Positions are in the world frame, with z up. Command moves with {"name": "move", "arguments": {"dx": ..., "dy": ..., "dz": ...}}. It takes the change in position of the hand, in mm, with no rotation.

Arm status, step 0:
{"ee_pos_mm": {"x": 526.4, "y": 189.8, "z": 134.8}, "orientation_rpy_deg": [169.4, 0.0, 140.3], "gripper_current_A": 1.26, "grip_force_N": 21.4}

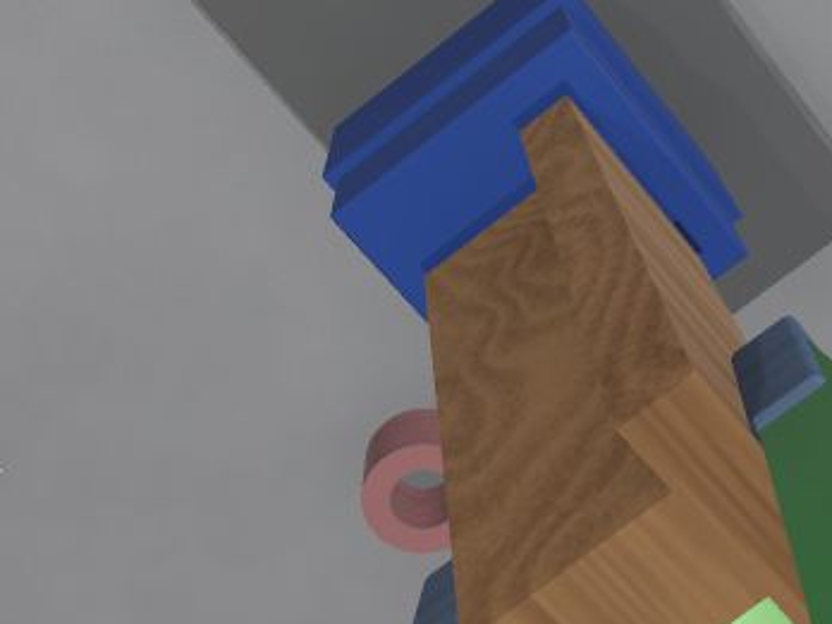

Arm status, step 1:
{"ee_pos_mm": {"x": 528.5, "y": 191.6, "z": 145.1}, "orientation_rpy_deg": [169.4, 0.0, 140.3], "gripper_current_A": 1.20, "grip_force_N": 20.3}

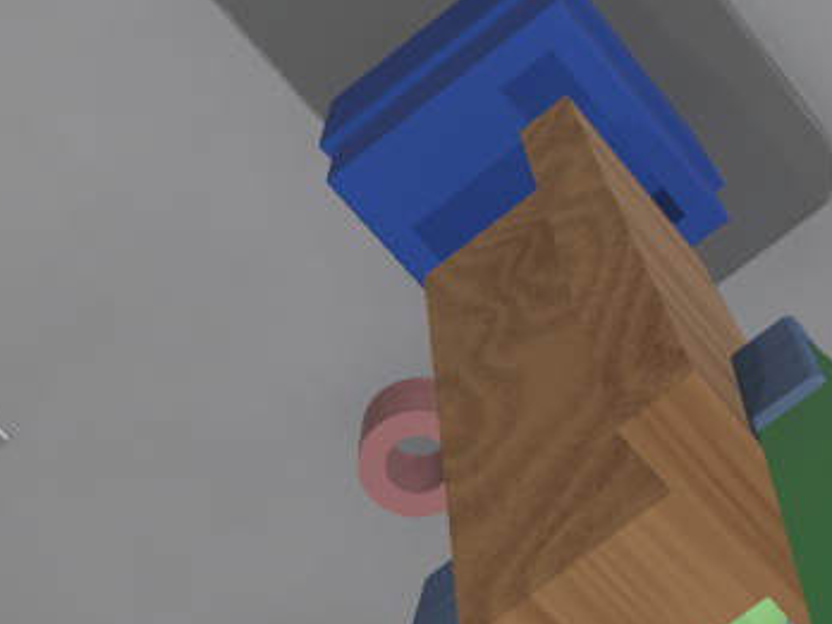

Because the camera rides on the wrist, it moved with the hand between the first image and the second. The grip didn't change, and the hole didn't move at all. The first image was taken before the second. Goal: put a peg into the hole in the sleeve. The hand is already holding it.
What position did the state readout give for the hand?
{"x": 528.5, "y": 191.6, "z": 145.1}
